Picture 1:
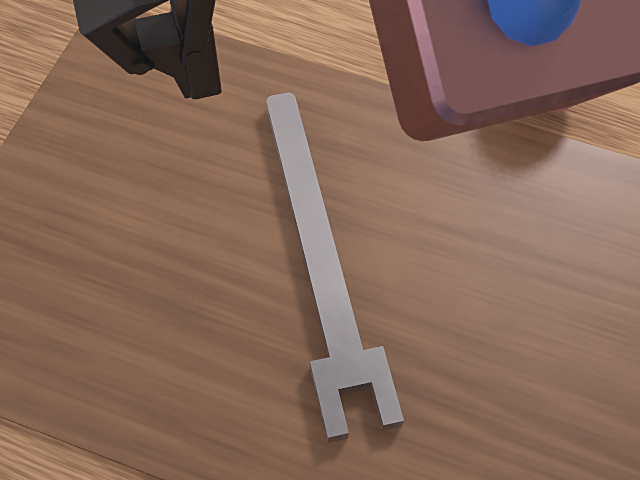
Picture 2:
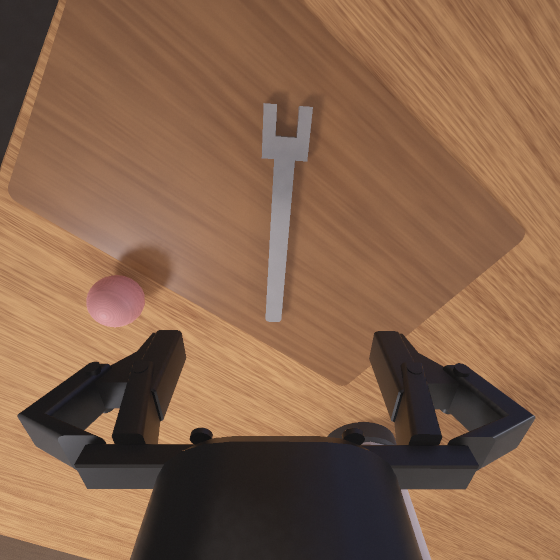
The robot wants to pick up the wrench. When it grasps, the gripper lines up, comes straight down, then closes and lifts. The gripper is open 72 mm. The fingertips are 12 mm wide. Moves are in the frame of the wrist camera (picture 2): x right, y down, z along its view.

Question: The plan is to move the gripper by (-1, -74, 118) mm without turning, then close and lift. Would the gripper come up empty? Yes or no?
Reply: No
